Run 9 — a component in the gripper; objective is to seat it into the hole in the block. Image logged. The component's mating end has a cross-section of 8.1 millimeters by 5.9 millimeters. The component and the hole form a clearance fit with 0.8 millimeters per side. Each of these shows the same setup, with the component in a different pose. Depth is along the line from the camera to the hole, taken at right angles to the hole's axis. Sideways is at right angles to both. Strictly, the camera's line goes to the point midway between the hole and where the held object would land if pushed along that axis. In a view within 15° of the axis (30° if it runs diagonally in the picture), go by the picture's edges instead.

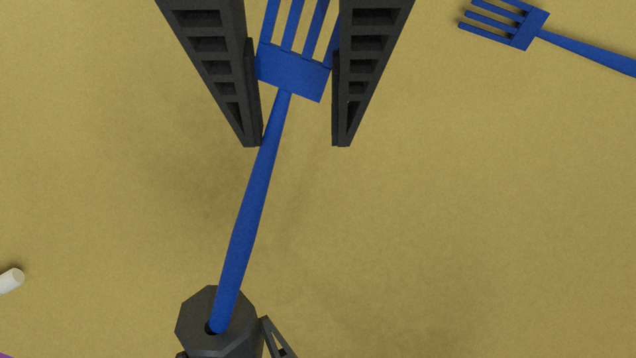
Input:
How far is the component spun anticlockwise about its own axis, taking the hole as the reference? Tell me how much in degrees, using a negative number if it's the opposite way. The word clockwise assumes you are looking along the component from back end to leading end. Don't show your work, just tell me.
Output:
-33

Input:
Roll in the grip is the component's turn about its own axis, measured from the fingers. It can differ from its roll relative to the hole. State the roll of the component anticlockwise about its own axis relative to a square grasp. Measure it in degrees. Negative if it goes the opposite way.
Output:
-14
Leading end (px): x=217, y=329
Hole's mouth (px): x=216, y=325
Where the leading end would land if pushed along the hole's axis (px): x=217, y=330
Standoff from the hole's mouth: 1.3 mm

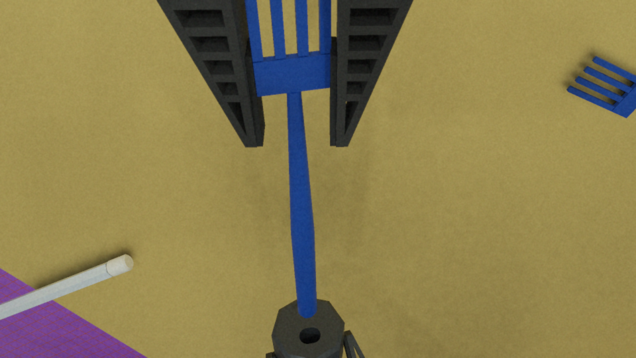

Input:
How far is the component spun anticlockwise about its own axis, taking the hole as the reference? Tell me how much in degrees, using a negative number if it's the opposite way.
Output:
0

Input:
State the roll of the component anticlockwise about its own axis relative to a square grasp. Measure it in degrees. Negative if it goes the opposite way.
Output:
10
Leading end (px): x=307, y=314
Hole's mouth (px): x=309, y=335
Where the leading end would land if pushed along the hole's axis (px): x=309, y=334
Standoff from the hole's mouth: 20.4 mm

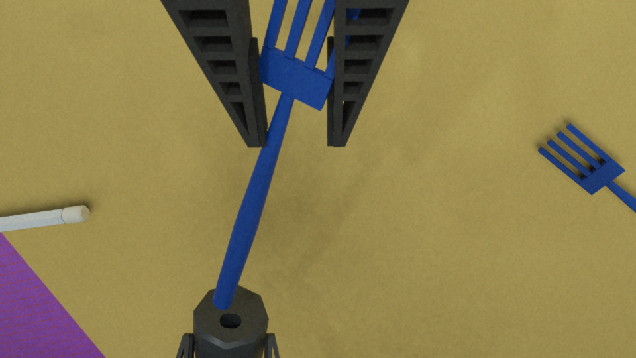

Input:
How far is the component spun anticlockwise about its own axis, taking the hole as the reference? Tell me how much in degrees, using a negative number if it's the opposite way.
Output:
-19

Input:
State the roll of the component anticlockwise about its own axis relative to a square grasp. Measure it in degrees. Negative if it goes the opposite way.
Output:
-21
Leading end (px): x=220, y=305
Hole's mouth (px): x=230, y=320
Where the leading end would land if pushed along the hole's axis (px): x=219, y=326
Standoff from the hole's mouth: 16.3 mm

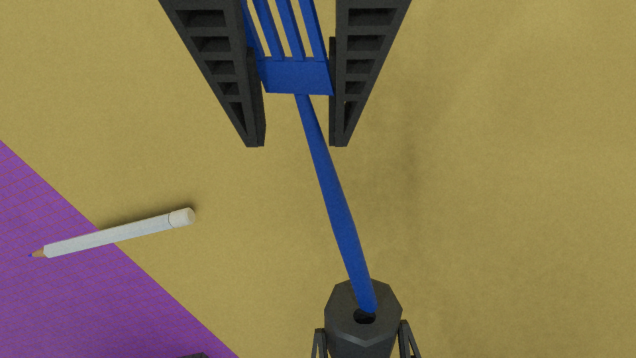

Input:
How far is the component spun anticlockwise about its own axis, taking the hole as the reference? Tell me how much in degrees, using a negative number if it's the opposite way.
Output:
-18

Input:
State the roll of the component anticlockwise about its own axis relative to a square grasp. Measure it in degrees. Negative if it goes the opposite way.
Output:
-18
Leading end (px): x=369, y=308
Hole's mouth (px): x=364, y=316
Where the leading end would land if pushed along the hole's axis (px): x=369, y=314
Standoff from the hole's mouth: 4.8 mm

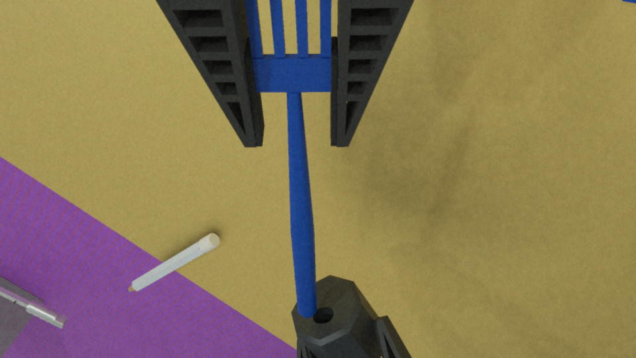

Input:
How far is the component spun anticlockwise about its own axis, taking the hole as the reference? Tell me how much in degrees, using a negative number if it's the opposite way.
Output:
7

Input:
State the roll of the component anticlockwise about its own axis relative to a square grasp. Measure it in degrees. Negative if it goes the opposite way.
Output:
0
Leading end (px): x=307, y=313
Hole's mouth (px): x=323, y=315
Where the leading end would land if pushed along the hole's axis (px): x=313, y=320
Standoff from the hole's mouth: 5.8 mm

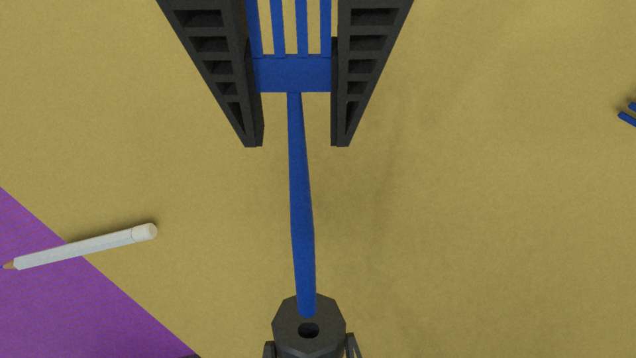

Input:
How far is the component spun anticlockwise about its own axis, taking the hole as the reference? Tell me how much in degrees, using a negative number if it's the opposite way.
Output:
0

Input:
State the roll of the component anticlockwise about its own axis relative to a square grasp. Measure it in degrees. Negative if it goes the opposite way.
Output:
0
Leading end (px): x=307, y=313
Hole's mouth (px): x=308, y=330
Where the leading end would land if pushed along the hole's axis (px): x=308, y=330
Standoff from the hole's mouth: 16.1 mm

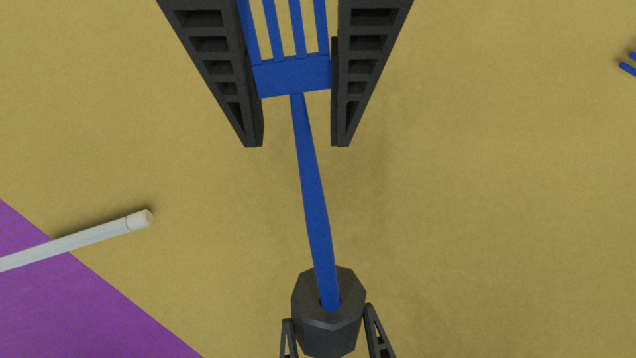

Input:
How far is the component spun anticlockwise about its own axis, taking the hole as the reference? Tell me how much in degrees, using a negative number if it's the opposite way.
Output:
0

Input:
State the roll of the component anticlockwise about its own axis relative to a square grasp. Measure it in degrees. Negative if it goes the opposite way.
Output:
7
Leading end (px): x=331, y=308
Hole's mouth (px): x=330, y=301
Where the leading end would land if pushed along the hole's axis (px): x=331, y=312
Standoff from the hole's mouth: 3.4 mm

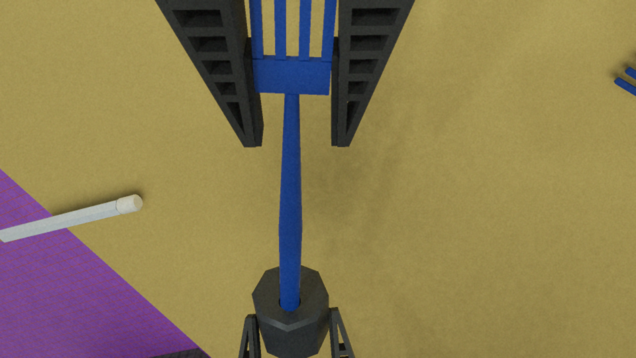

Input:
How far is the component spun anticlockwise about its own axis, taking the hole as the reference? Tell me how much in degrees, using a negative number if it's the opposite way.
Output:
1

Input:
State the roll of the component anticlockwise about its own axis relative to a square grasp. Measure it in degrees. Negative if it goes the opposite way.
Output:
0
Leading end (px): x=289, y=307
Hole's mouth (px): x=289, y=301
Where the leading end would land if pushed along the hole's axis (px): x=289, y=308
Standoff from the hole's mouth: 1.1 mm
